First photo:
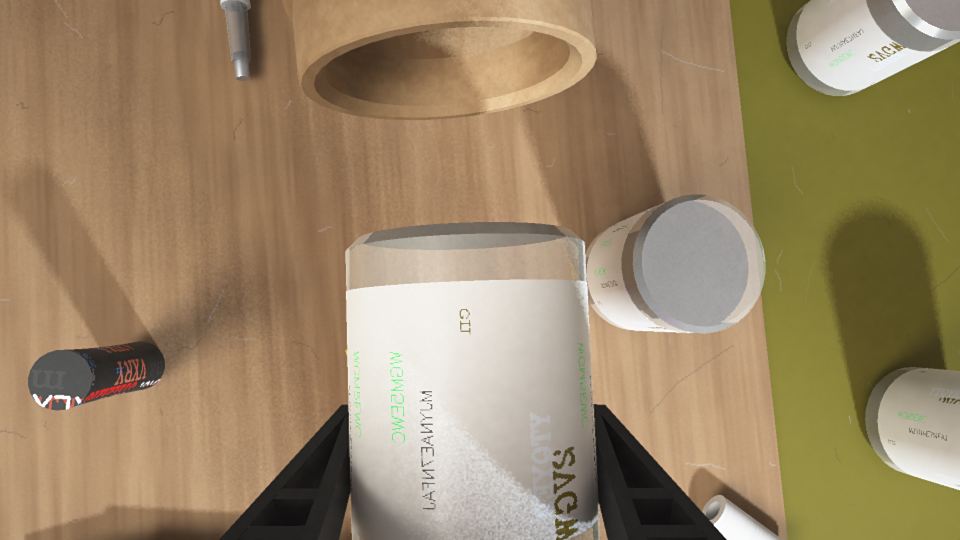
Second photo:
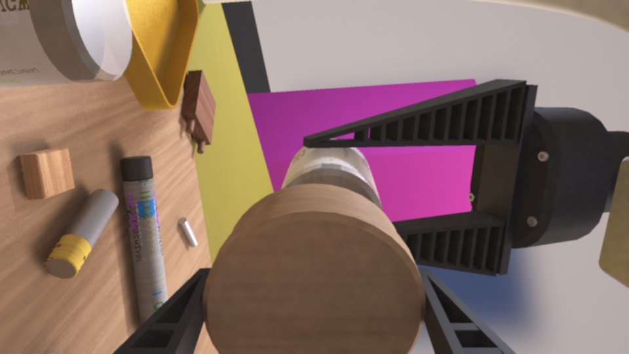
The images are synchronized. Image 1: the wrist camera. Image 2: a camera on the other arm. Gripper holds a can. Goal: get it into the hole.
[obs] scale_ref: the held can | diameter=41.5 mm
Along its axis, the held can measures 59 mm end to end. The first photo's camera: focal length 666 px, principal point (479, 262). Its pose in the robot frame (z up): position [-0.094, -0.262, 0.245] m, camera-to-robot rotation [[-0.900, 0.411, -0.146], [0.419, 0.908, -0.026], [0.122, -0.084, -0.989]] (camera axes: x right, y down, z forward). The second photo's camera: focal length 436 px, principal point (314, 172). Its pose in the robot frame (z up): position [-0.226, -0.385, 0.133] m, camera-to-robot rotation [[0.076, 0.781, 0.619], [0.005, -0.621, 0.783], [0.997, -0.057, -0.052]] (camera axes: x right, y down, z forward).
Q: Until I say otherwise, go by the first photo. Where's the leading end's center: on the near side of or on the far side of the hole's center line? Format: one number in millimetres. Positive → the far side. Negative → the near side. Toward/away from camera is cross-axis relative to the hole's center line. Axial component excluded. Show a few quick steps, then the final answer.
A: The first photo: leading end at (465, 238), hole at (449, 80)
The second photo: leading end at (328, 223), hole at (314, 266)
Let g be the gap along the axis, d the offset away from the first photo's camera, and s the offset to the right in the first photo
s ≈ 0.0 mm
In the first photo it looks 26.9 mm out along the axis: 0.95 g + 0.31 d = 26.9
In the second photo it looks 5.2 mm across the axis (right is positive): -1.0 d + 0.04 s = 5.2
Solving: g = 30.0 mm, d = -5.2 mm
So: -5.2
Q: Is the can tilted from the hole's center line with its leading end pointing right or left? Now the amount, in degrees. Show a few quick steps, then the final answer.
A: Leading end at (465, 238)
50 mm back along its center line: (476, 529)
If it were straight, that would be at (493, 524)
The difference has a component of 17.9 px left
At about 5.82 px/mm, that's 17.9 / 5.82 = 3.1 mm
Its rear end leans asin(3.1 / 50) = 4° that way, so its leading end points right
So: 4° right
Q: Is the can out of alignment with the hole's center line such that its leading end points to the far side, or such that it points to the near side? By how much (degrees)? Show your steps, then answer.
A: If it were straight, the can would be seen about 85° from end-on
It's seen about 83° from end-on
Its rear end leans 85 - 83 = 2° to the near side, so its leading end points to the far side
So: 2° to the far side
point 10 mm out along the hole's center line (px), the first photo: (454, 133)
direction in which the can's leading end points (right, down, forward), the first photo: [-0.04, -1.00, 0.09]
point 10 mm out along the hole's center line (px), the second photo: (314, 249)
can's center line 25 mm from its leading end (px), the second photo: (328, 201)
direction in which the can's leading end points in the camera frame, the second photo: [-0.04, 0.27, -0.96]
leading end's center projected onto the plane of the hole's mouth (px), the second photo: (331, 266)
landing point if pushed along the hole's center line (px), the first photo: (448, 71)
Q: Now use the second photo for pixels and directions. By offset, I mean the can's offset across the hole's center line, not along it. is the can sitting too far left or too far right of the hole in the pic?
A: too far right
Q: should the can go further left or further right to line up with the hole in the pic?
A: further left
